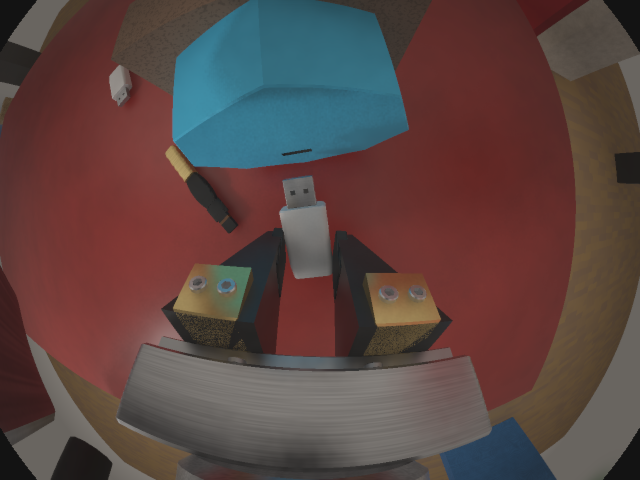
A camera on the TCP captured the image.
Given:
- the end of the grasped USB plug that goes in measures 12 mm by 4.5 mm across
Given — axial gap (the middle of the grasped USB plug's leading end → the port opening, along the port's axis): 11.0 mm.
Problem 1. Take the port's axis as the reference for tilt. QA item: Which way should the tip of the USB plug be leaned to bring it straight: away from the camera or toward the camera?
The tip should be leaned 14° away from the camera.

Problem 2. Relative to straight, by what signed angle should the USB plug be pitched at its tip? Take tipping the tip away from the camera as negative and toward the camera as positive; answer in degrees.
-14°

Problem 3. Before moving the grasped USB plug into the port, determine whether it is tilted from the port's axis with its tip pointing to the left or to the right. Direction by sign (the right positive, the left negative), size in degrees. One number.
-1
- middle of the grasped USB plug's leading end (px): (297, 177)
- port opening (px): (296, 152)
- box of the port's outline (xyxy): [281, 148, 312, 156]
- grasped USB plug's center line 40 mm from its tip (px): (312, 265)
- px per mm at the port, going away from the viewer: 0.6
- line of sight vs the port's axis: 76°
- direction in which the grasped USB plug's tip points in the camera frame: [-0.14, -0.92, -0.38]
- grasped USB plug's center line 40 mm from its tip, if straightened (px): (312, 273)
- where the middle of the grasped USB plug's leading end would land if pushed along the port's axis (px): (293, 151)
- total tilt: 14°
